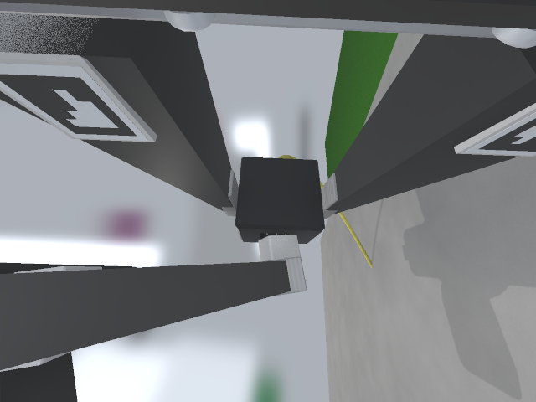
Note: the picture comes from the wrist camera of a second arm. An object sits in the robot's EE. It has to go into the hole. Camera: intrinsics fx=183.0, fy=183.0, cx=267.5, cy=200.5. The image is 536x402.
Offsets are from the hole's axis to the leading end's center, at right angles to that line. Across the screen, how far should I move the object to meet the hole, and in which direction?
1 mm to the left
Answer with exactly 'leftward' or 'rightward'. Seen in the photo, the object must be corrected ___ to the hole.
leftward
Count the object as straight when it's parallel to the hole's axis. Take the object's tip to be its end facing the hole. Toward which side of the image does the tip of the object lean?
Left
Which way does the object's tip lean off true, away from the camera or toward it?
Toward
